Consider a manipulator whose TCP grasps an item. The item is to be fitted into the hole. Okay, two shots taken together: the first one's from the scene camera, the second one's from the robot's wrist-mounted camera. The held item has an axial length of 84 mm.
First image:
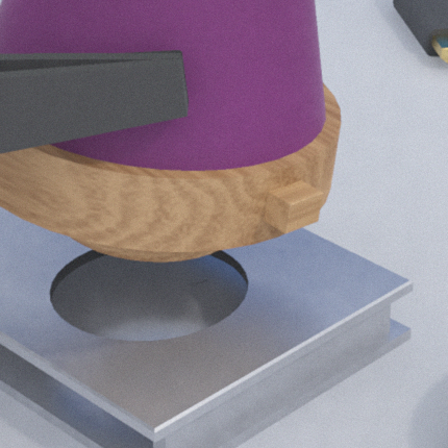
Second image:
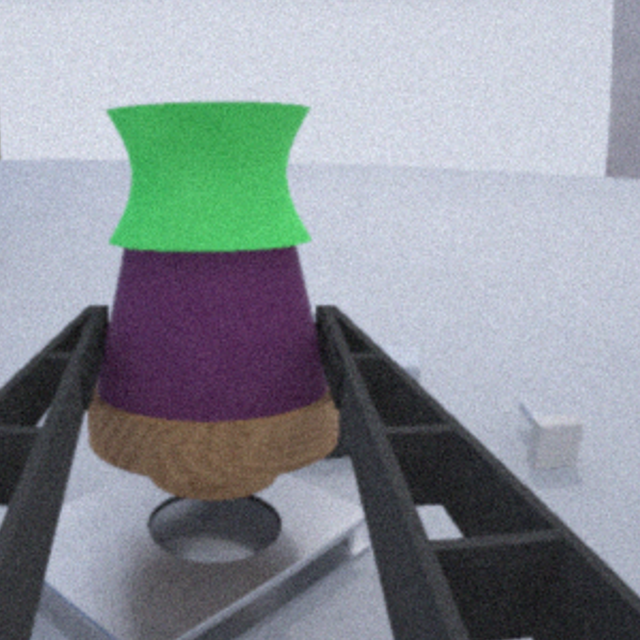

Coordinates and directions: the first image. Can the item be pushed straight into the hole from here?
No. Tilt the item's top 8° left, pivoting on its lower end. Then guide it straight in.
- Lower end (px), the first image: [147, 214]
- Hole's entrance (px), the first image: [150, 286]
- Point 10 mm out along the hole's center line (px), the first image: [146, 235]
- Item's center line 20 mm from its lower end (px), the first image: [157, 104]
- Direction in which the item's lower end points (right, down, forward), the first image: [-0.20, 0.85, 0.50]
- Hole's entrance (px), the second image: [214, 522]
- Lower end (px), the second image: [213, 474]
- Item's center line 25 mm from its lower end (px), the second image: [212, 373]
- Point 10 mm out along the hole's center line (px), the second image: [214, 488]
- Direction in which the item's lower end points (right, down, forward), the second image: [0.01, 0.99, 0.13]
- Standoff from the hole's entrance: 13.9 mm
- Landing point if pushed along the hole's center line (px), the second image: [213, 522]
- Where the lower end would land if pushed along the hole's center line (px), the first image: [152, 285]

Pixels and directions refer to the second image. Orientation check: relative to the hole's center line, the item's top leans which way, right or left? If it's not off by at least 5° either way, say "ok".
ok

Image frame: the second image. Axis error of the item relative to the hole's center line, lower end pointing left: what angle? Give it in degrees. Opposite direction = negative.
-1
